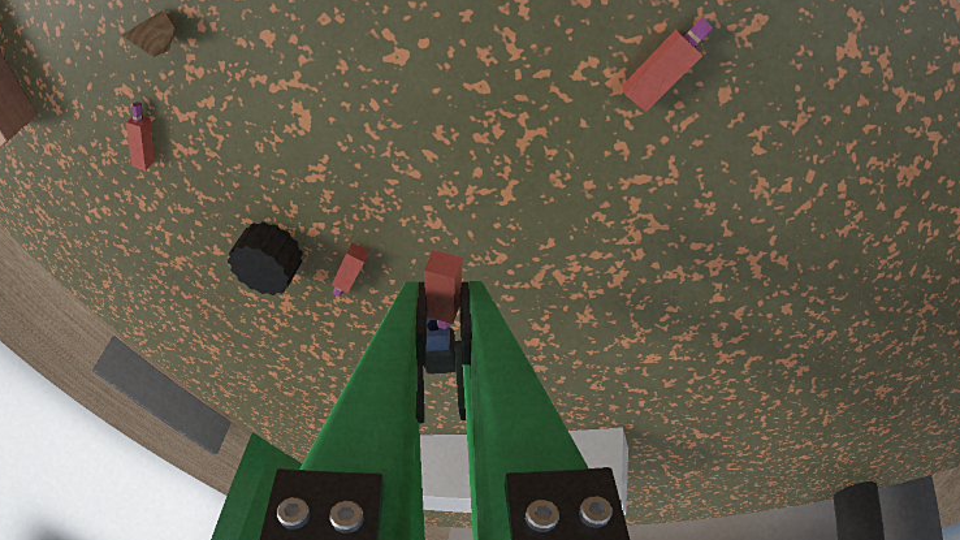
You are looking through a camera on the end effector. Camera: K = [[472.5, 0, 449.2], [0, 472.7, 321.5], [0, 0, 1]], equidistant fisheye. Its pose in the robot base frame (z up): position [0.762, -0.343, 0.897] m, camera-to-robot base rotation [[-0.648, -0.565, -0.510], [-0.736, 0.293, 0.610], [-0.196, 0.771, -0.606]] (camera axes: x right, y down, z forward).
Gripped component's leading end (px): (443, 323)
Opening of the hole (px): (433, 325)
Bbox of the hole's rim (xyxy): [426, 319, 440, 331]
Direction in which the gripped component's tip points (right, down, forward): [-0.01, 0.48, 0.88]
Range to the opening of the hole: 15.3 cm
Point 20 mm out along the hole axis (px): (425, 287)

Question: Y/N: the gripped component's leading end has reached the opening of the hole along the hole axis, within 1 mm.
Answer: Yes
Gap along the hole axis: 1 mm
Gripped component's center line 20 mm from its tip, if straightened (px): (436, 285)
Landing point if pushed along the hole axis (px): (443, 324)

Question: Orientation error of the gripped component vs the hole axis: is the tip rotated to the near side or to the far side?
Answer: Far side

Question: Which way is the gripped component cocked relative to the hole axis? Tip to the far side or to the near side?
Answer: Far side

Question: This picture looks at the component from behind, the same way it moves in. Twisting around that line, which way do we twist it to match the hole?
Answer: Counterclockwise.

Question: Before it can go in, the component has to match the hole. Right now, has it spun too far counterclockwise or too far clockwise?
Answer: clockwise

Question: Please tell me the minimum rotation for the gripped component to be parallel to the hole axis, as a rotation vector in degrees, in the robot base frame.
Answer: [2, 3, 6]

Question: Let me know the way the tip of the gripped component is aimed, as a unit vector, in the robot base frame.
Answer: [-0.71, 0.68, -0.16]

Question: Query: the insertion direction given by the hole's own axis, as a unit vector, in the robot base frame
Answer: [-0.79, 0.60, -0.09]
